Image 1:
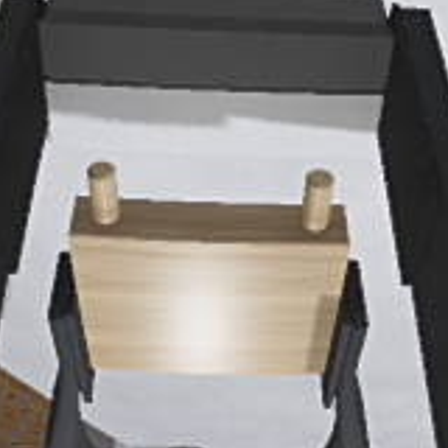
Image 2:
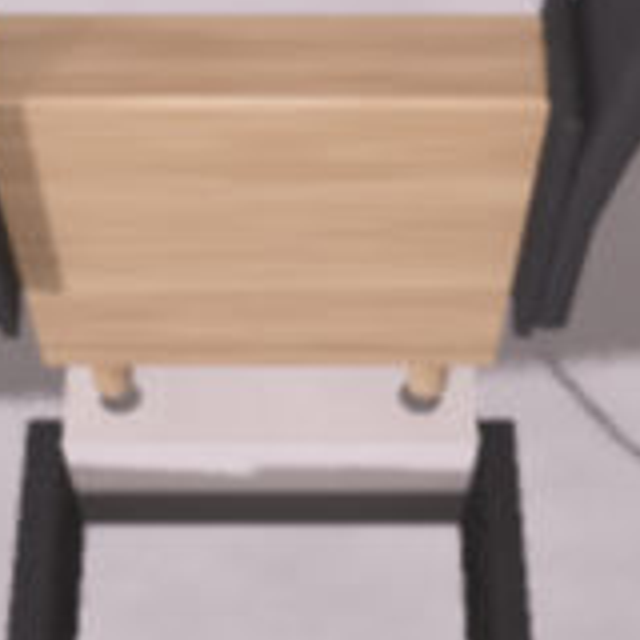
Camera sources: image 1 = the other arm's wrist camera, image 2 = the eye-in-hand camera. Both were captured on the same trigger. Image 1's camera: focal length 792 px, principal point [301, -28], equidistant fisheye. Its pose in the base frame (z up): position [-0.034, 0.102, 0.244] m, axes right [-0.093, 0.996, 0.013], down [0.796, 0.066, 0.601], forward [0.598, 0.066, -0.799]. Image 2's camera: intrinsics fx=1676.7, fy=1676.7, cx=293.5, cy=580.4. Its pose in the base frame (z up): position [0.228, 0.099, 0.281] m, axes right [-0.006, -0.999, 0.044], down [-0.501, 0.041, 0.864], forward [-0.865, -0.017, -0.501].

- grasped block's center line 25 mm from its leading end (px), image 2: [267, 260]

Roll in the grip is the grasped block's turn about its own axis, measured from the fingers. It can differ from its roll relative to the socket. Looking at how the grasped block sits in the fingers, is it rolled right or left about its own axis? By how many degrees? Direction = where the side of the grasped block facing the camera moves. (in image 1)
0°
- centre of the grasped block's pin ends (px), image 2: [270, 381]
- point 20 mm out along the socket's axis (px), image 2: [268, 307]
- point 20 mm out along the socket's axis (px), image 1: [210, 210]
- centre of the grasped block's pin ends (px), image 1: [210, 173]
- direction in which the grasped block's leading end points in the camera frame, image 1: [0.09, -0.87, -0.49]
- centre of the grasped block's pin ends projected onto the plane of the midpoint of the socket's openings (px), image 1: [211, 137]

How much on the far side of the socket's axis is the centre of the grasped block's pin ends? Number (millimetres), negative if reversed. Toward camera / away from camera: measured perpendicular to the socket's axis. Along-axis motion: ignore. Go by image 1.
-2.6
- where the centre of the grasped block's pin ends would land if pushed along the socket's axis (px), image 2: [271, 414]
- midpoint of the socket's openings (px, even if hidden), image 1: [213, 126]
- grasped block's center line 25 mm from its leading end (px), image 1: [208, 267]
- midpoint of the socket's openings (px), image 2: [270, 395]
